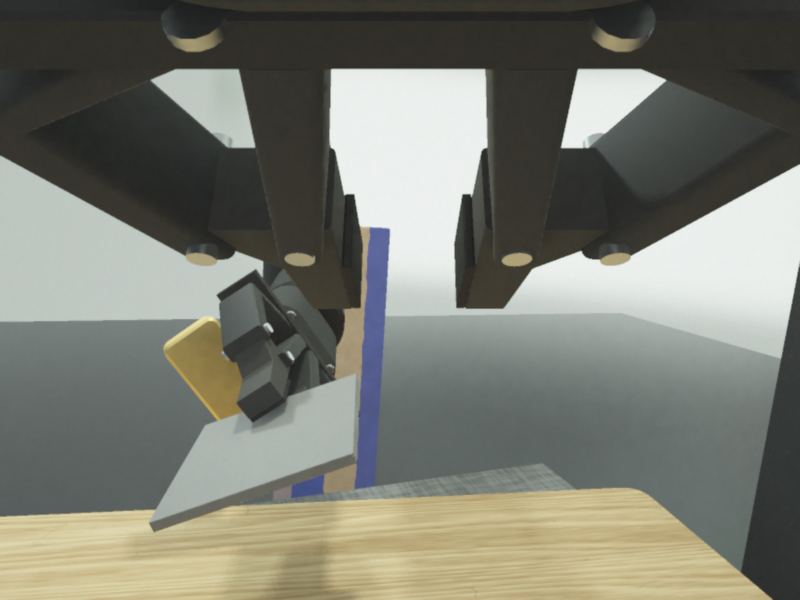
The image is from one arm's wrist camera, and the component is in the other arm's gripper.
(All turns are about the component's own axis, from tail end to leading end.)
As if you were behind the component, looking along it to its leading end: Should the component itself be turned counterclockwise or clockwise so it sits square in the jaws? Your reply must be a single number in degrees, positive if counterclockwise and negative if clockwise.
-13
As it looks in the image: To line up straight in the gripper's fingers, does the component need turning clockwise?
No
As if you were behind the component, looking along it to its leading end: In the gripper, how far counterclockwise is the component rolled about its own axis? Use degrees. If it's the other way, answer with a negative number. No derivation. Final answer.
13
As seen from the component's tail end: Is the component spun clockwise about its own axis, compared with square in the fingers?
No
